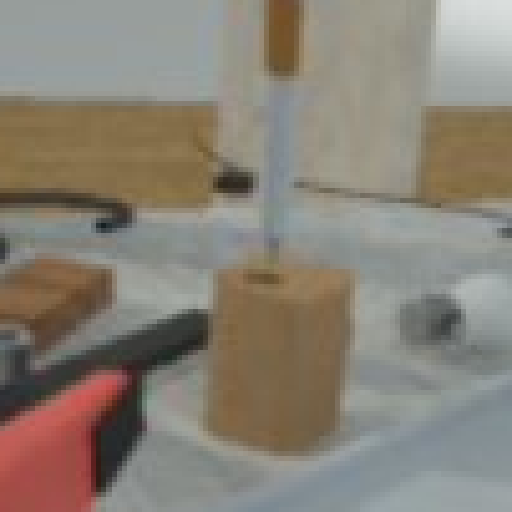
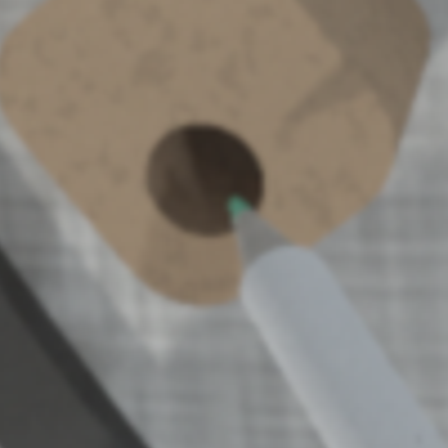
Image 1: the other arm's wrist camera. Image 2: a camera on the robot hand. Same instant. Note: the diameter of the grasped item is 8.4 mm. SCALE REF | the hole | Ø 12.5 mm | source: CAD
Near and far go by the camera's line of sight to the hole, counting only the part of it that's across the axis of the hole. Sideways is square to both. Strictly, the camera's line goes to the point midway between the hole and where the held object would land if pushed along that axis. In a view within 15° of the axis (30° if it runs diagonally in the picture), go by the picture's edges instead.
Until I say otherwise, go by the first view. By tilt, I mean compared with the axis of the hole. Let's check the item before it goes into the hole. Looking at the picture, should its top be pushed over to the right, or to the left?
Right
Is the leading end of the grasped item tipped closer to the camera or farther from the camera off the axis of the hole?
Farther
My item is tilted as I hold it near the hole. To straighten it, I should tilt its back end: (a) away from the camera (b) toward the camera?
a
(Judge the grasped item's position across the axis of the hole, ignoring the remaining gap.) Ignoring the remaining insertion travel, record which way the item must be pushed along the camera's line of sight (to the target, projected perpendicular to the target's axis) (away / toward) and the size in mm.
Away, 3.7 mm
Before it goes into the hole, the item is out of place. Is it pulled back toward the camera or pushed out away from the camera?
Pulled back
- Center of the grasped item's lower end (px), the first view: [272, 263]
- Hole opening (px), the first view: [264, 278]
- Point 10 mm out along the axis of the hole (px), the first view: [267, 243]
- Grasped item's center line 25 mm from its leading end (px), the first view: [275, 198]
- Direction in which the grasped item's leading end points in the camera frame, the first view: [-0.09, 0.55, 0.83]
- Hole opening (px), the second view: [204, 180]
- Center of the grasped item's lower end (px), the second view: [234, 201]
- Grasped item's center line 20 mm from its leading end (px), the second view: [304, 316]
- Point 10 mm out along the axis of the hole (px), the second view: [184, 211]
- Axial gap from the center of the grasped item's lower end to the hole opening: 5.6 mm
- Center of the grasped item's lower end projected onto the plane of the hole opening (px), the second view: [244, 183]
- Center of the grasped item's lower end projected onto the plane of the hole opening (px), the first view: [270, 282]
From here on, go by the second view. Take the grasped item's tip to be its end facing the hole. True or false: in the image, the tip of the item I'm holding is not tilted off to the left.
False
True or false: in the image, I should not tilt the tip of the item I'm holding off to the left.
True
